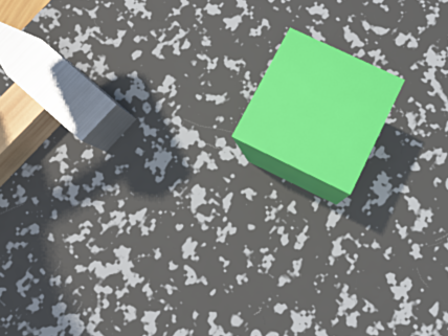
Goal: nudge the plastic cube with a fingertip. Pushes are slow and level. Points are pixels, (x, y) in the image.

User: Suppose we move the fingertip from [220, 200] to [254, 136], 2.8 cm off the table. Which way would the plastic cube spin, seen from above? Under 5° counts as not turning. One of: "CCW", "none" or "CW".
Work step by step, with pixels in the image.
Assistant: In the image, it goes mostly up.
The center of mass is at [315, 126].
The push's line passes left of the center of mass.
Pushing up, left of the center of mass, turns it clockwise.
Answer: CW
